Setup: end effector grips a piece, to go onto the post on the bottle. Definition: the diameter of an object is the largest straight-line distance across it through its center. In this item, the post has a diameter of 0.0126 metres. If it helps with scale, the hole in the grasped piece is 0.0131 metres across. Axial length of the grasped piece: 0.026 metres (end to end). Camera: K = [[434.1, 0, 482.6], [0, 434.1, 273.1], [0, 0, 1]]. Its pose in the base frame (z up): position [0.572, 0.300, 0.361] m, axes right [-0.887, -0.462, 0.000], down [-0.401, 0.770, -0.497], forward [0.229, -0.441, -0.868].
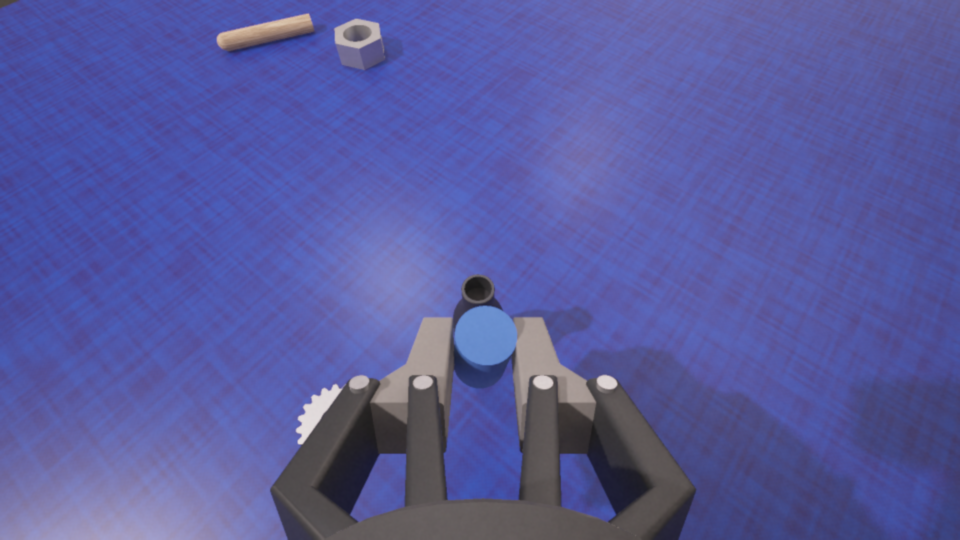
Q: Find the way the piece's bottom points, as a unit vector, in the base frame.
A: [0.08, 0.03, -1.00]
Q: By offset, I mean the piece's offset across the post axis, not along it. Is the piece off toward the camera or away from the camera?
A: toward the camera
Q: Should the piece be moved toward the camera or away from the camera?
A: away from the camera
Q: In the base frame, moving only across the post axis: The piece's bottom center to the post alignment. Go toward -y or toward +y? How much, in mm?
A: -y, 25.9 mm
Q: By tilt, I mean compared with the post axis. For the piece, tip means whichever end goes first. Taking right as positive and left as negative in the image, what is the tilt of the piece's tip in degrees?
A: -5°
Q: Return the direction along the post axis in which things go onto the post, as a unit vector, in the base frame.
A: [0.00, 0.00, -1.00]
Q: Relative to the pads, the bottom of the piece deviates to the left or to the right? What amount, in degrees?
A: left, 5°
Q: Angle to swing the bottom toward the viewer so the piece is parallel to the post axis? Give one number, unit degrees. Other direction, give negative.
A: 1
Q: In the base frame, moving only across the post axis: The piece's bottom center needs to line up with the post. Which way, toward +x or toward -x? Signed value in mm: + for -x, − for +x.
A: -14.3
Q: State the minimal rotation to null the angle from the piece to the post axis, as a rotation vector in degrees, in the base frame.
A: [-1, 5, 0]
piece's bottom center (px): (479, 362)
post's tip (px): (478, 288)
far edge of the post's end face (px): (477, 273)
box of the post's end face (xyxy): [461, 273, 494, 303]
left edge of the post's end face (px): (461, 288)
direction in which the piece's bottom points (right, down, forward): [-0.08, 0.48, 0.87]
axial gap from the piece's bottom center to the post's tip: 3.5 mm
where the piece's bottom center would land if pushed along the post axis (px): (479, 365)
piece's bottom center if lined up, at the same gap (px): (477, 284)
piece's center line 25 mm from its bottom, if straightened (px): (478, 334)
